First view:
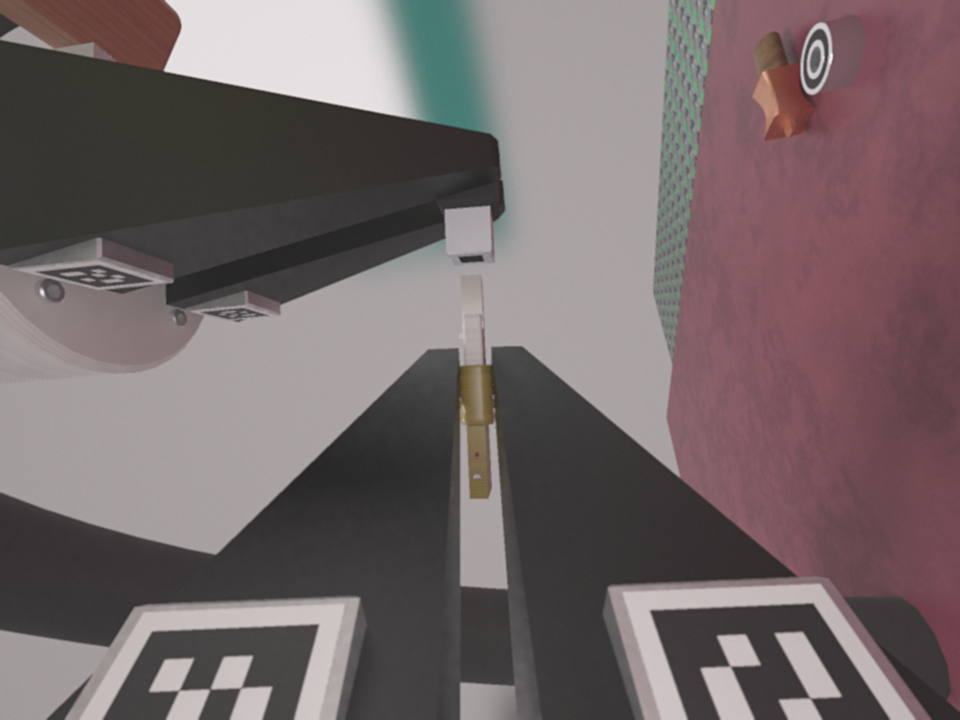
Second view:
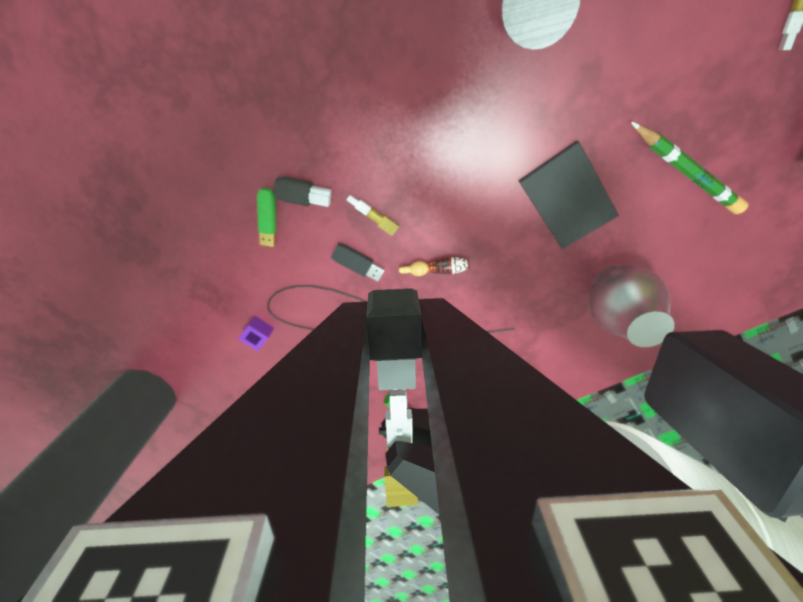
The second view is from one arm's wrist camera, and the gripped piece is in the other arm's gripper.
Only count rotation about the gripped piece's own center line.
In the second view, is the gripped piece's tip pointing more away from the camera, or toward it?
toward
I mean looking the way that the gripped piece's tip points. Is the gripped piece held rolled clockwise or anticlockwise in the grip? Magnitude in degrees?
anticlockwise, 6°
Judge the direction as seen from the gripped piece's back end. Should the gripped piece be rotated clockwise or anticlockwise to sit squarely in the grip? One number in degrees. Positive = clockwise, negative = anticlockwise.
6
